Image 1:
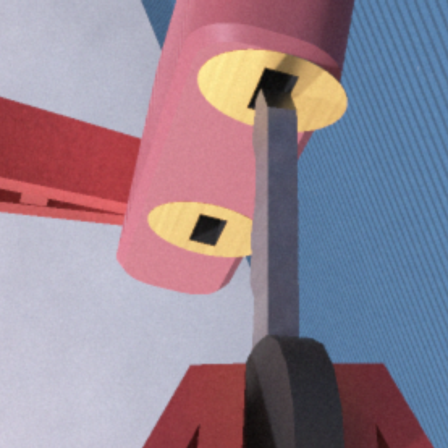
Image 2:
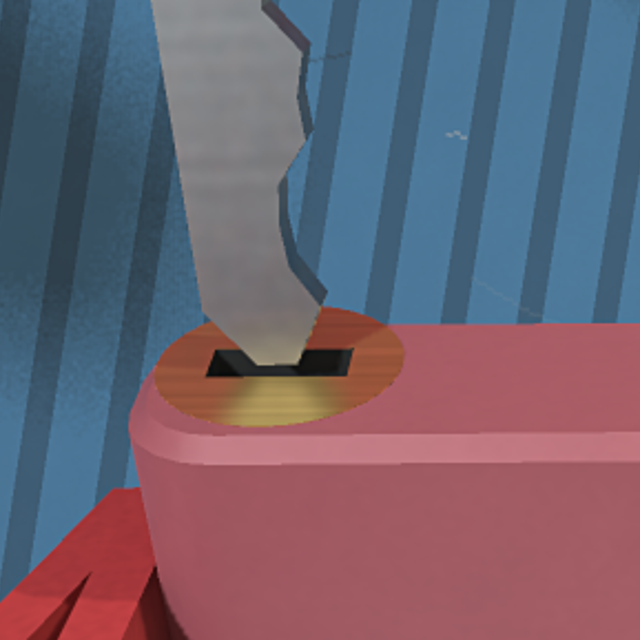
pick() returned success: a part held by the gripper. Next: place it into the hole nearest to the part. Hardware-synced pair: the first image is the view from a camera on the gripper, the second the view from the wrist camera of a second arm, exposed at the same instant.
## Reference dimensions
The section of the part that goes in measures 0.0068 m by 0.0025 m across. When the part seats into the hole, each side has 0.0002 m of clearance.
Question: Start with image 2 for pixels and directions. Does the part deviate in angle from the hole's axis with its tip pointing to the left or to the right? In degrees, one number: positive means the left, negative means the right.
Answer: 0
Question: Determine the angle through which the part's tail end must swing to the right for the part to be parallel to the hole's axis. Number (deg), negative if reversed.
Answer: 0
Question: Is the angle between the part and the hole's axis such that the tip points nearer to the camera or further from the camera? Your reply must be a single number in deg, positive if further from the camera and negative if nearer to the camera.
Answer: -10
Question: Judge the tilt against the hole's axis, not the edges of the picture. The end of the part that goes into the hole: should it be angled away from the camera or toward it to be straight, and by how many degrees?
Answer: Away from the camera, 10°
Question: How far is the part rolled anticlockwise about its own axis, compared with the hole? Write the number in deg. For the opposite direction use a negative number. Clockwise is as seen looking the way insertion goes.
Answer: 0
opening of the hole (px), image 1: [272, 92]
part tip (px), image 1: [272, 96]
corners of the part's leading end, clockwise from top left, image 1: [260, 88], [290, 92], [284, 104], [255, 101]
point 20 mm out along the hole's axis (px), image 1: [231, 310]
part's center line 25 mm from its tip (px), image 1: [273, 377]
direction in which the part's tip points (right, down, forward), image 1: [-0.01, -0.96, 0.28]
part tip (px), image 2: [281, 356]
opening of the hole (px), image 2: [280, 363]
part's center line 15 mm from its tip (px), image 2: [238, 62]
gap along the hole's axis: 0.3 mm
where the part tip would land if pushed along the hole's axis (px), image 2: [282, 362]
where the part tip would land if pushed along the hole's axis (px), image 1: [273, 93]
